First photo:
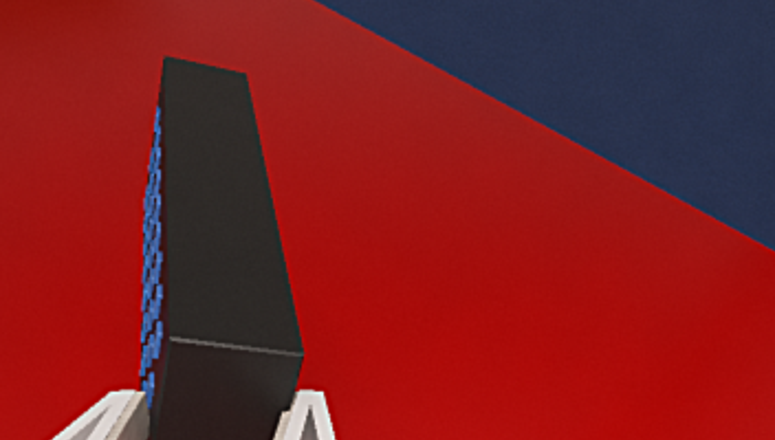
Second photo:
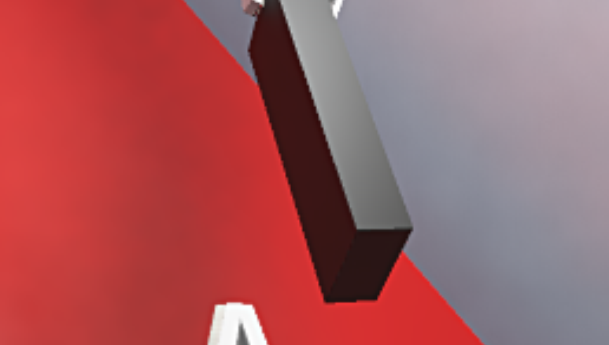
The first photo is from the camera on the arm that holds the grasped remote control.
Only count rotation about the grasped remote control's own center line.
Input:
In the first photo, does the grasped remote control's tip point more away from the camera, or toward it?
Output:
away

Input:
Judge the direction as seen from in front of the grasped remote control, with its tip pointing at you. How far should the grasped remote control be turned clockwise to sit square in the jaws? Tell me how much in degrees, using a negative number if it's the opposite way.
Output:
17

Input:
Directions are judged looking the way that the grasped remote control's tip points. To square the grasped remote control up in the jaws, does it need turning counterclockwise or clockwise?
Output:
counterclockwise
